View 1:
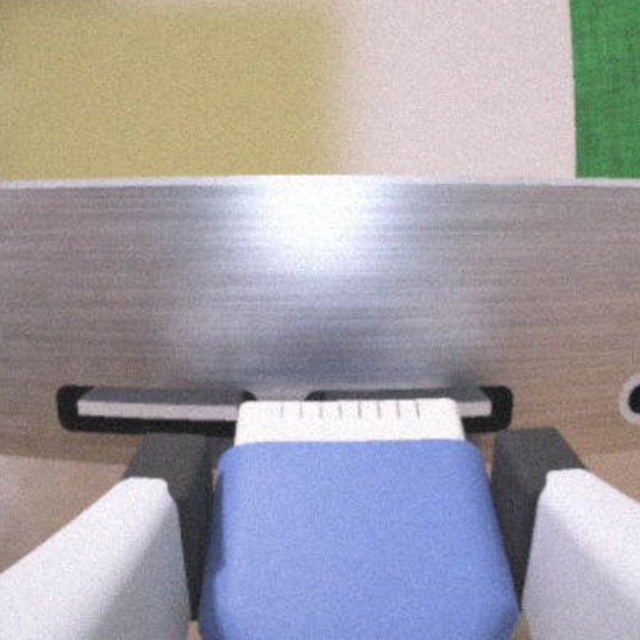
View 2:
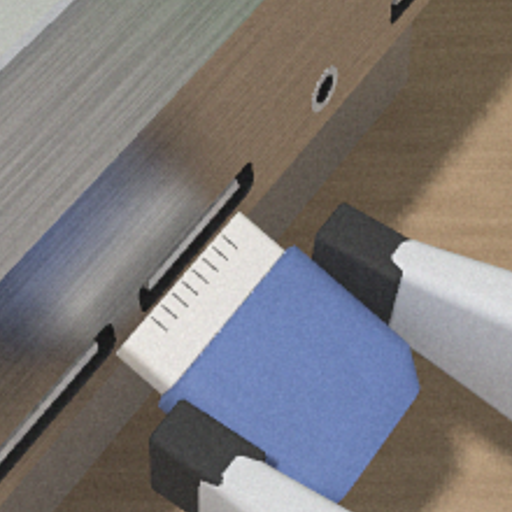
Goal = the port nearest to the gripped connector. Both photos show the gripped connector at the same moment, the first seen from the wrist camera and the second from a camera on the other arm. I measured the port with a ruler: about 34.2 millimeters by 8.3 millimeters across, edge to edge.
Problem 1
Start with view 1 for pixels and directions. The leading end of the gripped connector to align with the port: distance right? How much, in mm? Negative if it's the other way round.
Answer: 9.5
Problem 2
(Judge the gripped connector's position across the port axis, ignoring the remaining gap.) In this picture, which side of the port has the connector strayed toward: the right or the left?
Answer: It has strayed toward the left.
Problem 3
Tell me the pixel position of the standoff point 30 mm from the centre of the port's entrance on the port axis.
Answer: [446, 490]
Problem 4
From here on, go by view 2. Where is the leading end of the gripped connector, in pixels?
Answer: [178, 280]
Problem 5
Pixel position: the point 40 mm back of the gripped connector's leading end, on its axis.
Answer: [357, 436]
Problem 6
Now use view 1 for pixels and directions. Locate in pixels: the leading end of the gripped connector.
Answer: [348, 417]
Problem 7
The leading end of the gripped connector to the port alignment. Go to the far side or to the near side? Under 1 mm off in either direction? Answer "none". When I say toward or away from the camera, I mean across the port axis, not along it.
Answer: Far side
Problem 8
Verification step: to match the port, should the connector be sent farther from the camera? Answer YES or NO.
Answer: YES
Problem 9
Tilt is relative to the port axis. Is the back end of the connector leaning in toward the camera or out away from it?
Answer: away
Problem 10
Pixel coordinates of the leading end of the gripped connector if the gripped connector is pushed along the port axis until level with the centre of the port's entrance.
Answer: [347, 412]
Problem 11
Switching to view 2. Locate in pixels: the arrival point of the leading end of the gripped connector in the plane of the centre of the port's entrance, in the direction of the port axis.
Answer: [164, 273]
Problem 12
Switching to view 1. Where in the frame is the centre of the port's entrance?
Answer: [410, 413]
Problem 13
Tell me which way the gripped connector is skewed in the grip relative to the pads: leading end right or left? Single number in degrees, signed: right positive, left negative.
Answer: 0
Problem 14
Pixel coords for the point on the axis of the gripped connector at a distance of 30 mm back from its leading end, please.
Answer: [357, 586]
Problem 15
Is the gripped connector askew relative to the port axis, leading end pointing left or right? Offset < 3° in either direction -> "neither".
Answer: Right
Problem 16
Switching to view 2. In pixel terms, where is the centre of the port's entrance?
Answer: [198, 235]
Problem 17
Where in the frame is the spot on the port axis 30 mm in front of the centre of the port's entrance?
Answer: [347, 311]
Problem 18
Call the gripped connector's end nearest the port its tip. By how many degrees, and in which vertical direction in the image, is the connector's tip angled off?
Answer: 13° up
